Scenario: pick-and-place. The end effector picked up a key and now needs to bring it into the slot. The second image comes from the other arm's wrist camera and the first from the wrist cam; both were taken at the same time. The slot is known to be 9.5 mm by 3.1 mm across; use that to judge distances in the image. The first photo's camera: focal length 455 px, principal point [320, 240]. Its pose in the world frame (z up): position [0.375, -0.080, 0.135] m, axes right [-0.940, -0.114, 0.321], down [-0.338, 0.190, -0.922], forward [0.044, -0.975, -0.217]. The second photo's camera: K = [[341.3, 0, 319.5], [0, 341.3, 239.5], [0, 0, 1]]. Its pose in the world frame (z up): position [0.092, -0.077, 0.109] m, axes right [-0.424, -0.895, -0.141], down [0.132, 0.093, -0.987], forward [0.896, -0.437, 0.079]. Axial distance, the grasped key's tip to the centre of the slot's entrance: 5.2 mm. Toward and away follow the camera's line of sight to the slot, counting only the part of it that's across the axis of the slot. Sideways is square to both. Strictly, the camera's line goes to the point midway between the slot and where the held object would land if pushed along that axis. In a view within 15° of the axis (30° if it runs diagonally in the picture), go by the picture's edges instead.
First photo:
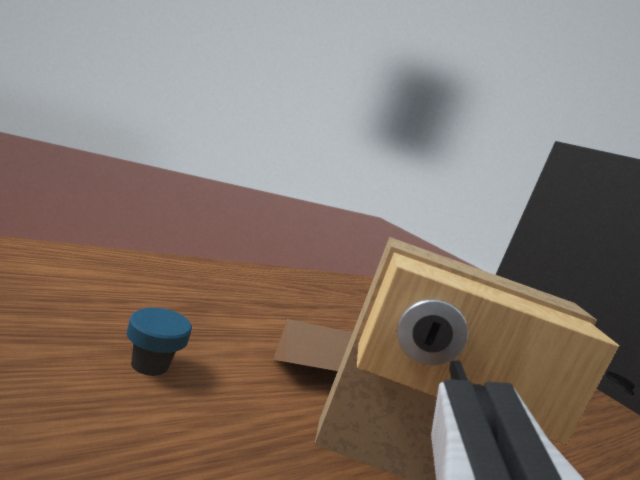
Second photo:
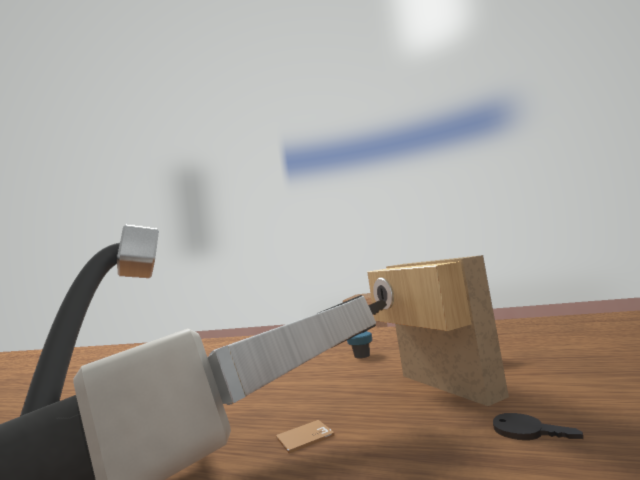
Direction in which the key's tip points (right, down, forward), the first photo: [0.04, -0.36, 0.93]
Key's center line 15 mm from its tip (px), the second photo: [371, 309]
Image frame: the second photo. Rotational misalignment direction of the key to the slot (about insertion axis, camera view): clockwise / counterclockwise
counterclockwise
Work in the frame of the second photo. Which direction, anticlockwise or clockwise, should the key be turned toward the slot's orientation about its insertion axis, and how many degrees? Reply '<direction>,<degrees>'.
clockwise,16.1
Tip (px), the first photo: [452, 365]
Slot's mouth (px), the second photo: [382, 293]
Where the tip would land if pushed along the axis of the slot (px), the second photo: [390, 302]
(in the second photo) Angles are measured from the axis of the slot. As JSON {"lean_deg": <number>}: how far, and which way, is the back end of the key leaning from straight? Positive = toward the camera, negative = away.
{"lean_deg": 5.8}
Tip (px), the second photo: [385, 303]
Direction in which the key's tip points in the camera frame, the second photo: [0.81, -0.22, 0.55]
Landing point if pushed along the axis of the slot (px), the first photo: [450, 359]
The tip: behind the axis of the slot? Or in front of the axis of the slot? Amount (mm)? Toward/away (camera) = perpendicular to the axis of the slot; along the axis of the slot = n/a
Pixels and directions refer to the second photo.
In front, 9 mm
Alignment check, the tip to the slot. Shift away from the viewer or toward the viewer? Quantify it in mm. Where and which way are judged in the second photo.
Away, 9 mm
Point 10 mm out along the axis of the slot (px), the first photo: [436, 345]
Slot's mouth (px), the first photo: [432, 333]
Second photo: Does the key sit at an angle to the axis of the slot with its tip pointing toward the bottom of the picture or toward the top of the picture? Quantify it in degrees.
Up, 9.3°
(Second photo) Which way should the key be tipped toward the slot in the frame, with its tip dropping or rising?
dropping
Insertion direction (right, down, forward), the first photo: [0.11, -0.19, 0.98]
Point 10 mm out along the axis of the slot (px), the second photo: [372, 295]
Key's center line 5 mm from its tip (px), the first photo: [456, 374]
